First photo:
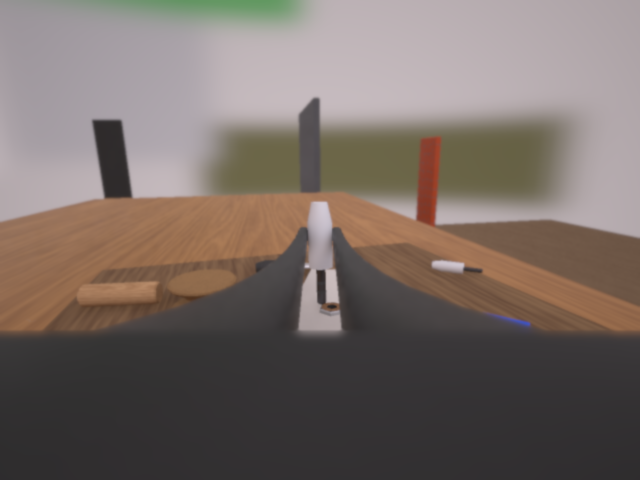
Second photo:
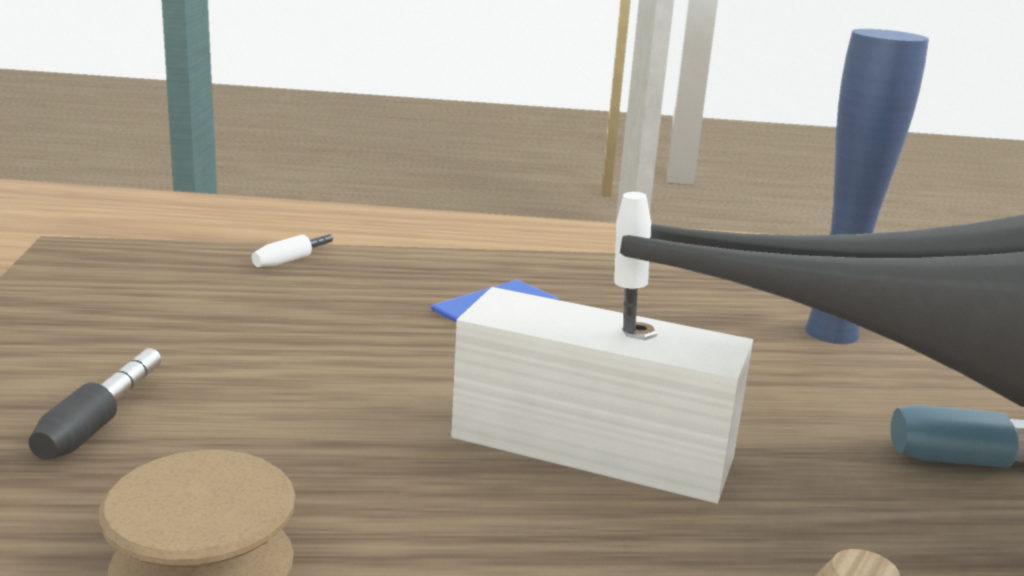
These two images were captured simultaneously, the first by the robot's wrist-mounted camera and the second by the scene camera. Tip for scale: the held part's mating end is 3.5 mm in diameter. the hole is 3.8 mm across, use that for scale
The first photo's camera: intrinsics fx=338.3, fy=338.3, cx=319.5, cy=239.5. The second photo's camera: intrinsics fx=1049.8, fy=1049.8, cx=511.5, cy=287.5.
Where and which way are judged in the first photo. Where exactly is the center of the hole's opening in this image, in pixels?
(331, 306)
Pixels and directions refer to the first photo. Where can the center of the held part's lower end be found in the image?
(321, 303)
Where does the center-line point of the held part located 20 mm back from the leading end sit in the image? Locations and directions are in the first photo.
(320, 250)
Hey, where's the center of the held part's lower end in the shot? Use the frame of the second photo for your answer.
(629, 331)
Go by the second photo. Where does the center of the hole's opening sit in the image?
(640, 327)
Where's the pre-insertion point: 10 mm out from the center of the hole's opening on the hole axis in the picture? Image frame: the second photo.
(644, 293)
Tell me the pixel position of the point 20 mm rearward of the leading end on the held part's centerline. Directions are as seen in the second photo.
(632, 260)
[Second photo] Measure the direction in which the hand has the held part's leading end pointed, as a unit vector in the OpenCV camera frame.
[0.01, 0.92, 0.38]
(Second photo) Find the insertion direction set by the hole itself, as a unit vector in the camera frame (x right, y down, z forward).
[-0.06, 0.92, 0.38]
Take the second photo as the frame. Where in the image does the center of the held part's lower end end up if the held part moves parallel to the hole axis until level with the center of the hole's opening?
(629, 331)
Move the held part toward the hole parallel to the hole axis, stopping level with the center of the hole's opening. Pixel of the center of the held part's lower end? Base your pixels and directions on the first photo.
(321, 303)
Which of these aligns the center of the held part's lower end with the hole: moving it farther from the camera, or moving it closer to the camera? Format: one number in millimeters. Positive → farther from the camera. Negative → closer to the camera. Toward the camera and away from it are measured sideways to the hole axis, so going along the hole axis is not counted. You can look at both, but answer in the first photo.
-2
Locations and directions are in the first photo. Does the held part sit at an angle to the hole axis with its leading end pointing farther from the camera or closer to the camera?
closer
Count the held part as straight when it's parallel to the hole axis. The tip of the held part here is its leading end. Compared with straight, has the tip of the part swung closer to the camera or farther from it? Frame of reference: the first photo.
closer
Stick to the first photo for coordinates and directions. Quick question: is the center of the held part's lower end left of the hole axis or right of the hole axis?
left
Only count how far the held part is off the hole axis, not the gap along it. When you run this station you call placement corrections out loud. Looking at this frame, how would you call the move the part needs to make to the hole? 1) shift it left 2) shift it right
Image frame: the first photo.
2
